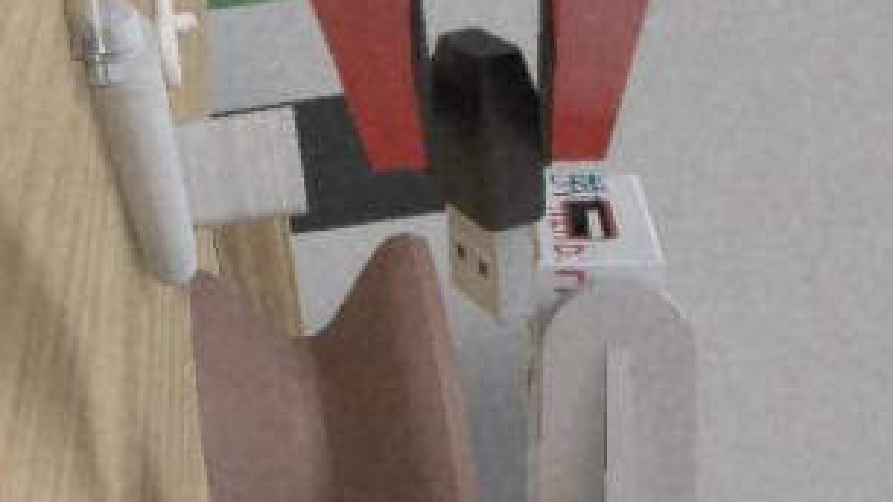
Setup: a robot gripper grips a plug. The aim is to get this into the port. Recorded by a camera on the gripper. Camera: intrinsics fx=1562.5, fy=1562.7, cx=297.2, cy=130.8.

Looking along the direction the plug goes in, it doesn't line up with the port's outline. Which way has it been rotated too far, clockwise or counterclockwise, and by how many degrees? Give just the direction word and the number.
counterclockwise 28

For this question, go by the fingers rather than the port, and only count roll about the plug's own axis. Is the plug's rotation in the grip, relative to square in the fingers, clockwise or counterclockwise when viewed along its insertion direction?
Counterclockwise

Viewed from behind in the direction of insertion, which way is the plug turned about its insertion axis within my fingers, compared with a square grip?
Anticlockwise

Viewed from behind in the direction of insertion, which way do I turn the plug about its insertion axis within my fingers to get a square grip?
Clockwise

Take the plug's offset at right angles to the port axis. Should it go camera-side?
No.

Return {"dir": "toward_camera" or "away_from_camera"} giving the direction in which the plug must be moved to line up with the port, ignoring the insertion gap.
{"dir": "away_from_camera"}

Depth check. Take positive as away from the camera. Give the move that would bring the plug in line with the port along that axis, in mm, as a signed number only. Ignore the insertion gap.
+28.3

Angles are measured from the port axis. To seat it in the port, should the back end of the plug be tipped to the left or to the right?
right

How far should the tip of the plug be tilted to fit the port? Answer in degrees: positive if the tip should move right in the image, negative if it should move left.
-2°

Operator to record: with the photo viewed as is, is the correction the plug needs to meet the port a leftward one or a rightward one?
Rightward

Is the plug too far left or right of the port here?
left
